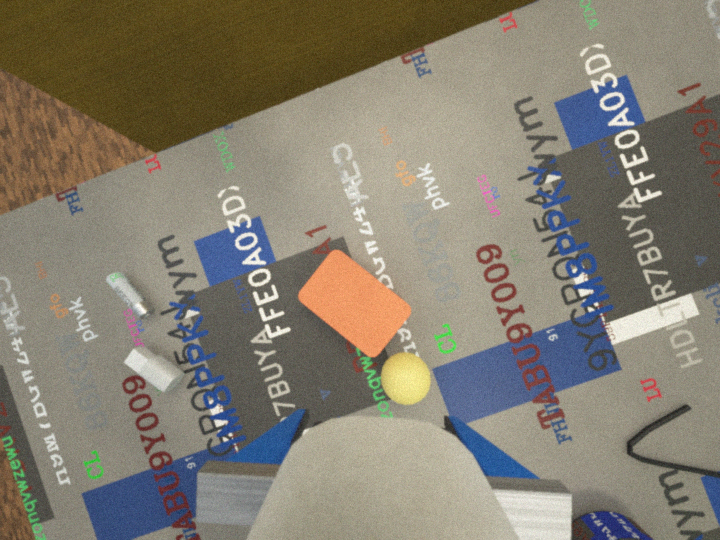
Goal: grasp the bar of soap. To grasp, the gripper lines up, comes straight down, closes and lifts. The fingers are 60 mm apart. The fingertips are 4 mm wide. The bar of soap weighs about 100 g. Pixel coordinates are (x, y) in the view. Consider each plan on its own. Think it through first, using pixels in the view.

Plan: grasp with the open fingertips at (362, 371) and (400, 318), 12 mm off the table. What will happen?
Way in: a finger hits the bar of soap at (400, 319).
Answer: A finger hits the bar of soap on the way in.

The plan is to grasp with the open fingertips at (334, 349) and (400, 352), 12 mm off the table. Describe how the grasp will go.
Way in: a finger hits the ball at (408, 362).
Answer: A finger hits the ball on the way in.
